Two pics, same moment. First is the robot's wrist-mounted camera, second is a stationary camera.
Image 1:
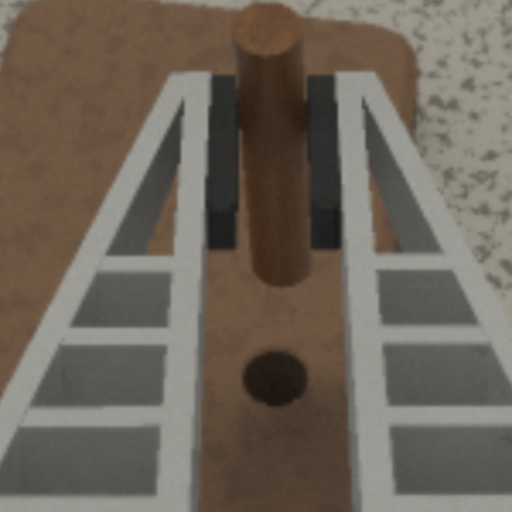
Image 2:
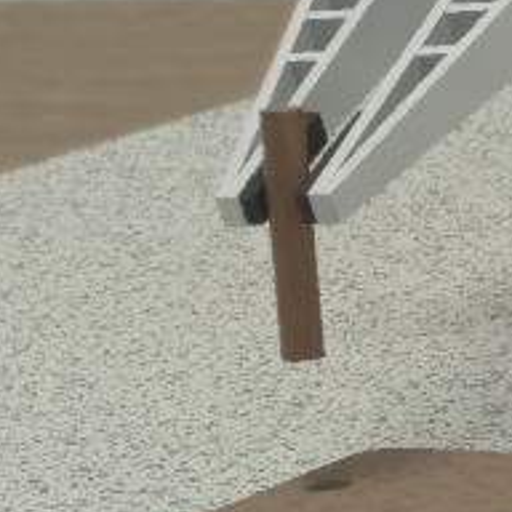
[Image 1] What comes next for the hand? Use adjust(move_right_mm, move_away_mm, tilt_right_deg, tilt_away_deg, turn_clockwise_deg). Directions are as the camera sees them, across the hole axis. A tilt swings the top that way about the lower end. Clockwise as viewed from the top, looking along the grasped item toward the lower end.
adjust(-0.6, -0.7, 2, 2, 0)
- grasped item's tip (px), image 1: (282, 261)
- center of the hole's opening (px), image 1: (275, 376)
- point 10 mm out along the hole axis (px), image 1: (274, 307)
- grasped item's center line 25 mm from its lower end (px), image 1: (269, 61)
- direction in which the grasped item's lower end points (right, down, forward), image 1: [0.05, 0.63, 0.78]
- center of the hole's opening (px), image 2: (328, 484)
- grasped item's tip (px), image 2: (303, 357)
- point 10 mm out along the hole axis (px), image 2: (317, 400)
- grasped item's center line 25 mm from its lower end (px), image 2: (284, 141)
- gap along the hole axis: 15.2 mm
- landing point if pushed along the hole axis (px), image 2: (320, 486)
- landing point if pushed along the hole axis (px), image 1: (282, 369)
